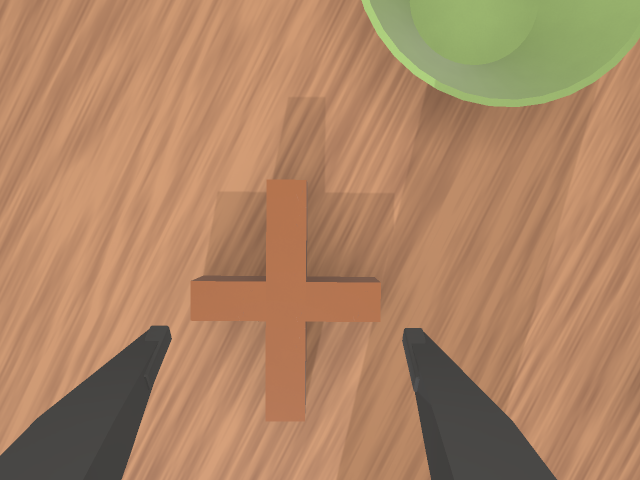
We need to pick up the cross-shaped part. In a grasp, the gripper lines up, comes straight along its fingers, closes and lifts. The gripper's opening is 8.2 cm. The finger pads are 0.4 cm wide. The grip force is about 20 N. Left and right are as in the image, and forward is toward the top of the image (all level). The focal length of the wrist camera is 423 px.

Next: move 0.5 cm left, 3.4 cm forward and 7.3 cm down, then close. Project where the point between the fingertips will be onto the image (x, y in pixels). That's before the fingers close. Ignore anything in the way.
[287, 233]

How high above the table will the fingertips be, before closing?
2.4 cm

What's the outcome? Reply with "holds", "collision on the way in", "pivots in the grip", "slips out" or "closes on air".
holds

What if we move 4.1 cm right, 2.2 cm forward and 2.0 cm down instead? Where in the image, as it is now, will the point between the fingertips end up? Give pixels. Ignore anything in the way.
[392, 265]

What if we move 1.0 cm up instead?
[284, 341]

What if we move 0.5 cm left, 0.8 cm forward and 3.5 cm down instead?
[280, 294]

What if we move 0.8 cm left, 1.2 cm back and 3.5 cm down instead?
[274, 340]

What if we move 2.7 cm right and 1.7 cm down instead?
[358, 322]

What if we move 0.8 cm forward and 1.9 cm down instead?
[290, 302]

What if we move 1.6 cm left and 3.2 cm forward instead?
[241, 242]
